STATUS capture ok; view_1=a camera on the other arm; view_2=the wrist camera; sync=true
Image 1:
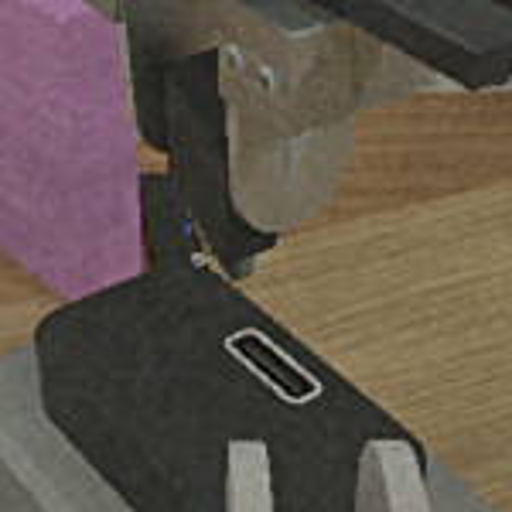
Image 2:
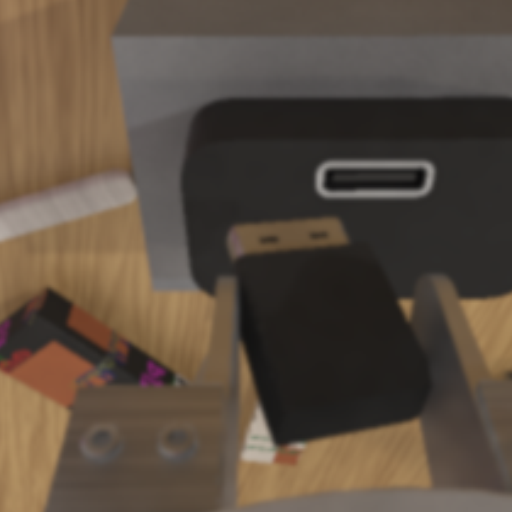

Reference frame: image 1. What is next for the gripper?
Tilt the gripped part's back end 18° away from the viewer, pivoting on its tip. Turn it 9° anticlockwise, as seen from its back end. Shift the gripped part 11.0 mm to the right and 15.8 mm toward the viewer. Then push it straight in.

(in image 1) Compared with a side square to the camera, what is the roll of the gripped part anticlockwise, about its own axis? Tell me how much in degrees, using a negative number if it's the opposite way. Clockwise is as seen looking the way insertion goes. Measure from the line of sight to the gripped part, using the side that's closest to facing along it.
28

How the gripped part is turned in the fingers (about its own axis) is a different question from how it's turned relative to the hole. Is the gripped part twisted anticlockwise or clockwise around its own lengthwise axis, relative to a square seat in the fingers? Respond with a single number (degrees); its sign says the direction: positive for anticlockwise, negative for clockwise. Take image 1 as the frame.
-10
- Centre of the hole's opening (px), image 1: (272, 365)
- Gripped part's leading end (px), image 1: (220, 239)
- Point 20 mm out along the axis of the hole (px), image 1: (276, 283)
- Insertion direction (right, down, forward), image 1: [-0.01, 0.74, 0.67]
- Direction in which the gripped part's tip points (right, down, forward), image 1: [-0.02, 0.49, 0.87]
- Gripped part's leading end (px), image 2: (284, 231)
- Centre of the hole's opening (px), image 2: (374, 179)
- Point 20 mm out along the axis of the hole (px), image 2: (389, 239)
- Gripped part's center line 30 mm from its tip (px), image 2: (338, 370)
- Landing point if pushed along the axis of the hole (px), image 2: (282, 175)
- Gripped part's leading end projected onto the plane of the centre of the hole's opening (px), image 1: (219, 314)
